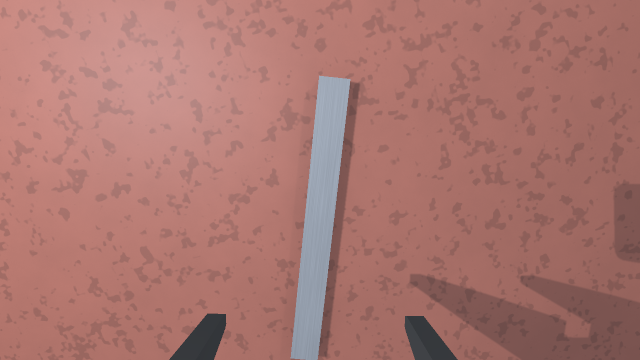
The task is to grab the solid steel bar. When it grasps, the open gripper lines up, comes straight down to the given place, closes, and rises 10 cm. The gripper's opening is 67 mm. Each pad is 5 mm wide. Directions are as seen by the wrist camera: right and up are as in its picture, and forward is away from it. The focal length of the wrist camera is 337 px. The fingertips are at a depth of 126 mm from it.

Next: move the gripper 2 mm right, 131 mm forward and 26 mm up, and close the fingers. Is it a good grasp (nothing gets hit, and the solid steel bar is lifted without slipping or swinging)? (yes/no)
no

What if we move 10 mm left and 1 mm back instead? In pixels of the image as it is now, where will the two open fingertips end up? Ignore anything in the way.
[198, 320] and [378, 322]

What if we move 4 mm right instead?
[235, 318] and [414, 320]
